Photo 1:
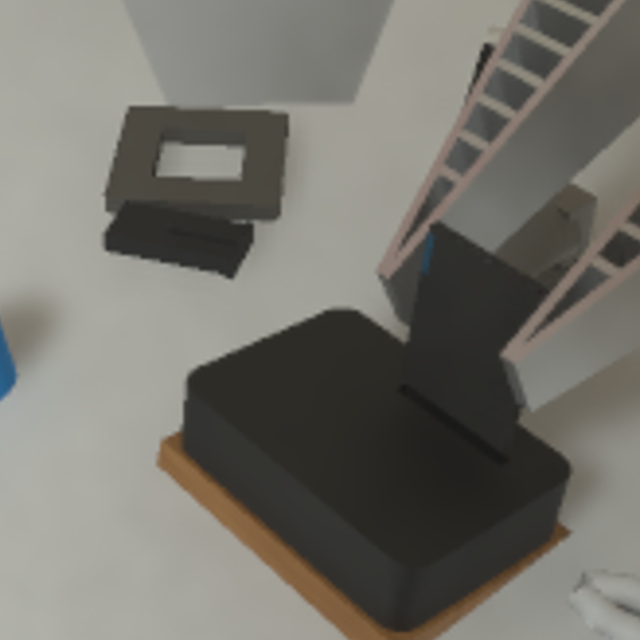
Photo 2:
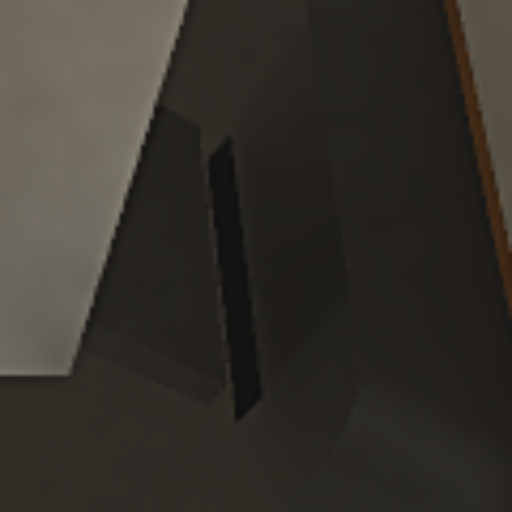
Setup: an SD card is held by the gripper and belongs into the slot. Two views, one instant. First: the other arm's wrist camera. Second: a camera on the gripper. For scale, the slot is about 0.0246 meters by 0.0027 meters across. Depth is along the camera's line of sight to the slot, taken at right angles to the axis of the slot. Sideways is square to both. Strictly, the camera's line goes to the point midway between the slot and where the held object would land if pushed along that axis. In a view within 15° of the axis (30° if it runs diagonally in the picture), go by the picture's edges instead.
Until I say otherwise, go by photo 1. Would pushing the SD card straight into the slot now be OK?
Yes. It's lined up and straight, so guide it straight in.

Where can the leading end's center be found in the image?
[453, 413]

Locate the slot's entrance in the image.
[451, 423]

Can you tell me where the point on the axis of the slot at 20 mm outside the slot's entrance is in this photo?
[473, 329]

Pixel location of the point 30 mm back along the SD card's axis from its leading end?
[487, 266]

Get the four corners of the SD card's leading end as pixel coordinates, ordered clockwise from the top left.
[399, 379], [408, 375], [511, 449], [502, 454]

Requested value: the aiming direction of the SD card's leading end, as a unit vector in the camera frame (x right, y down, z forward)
[-0.10, 0.81, 0.58]

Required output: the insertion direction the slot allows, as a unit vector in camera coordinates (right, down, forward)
[-0.10, 0.81, 0.58]

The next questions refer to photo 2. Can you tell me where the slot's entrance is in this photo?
[233, 272]

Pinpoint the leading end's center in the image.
[205, 260]

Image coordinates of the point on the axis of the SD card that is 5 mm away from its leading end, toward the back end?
[143, 230]

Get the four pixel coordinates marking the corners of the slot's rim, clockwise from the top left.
[230, 133], [262, 397], [236, 423], [206, 160]

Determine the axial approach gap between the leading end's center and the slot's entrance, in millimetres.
2 mm

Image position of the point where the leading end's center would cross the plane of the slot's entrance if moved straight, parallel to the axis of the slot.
[232, 274]

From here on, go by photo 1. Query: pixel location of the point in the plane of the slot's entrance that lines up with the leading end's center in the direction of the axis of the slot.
[451, 423]
